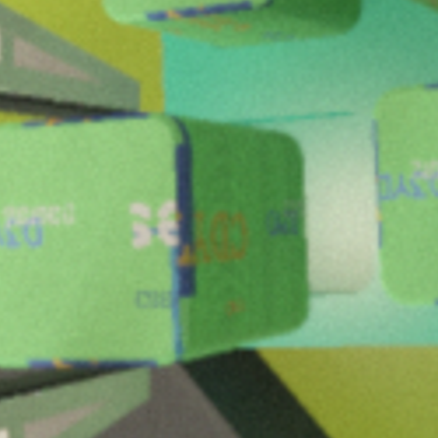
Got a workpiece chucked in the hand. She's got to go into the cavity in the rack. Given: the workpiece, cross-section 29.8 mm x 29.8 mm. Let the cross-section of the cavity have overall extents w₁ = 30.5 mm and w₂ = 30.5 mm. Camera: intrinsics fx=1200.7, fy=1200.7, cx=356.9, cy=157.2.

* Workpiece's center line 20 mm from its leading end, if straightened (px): (145, 238)

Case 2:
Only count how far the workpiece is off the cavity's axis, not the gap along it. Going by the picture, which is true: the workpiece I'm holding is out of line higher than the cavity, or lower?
lower

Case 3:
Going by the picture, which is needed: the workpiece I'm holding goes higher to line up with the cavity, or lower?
higher
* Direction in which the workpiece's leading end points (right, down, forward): [0.34, 0.04, 0.94]
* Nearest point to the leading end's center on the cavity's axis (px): (215, 206)
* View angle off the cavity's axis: 26°
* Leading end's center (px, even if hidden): (217, 235)
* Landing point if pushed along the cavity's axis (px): (289, 231)
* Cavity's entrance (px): (287, 205)
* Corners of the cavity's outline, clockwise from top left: (206, 123), (366, 109), (375, 294), (212, 297)

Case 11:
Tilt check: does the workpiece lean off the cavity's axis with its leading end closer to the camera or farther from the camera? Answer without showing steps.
Farther

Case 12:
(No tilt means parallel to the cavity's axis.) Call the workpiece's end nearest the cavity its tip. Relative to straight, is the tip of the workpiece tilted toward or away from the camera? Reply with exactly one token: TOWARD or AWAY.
AWAY
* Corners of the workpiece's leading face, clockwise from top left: (132, 147), (300, 135), (307, 327), (138, 330)
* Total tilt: 3°
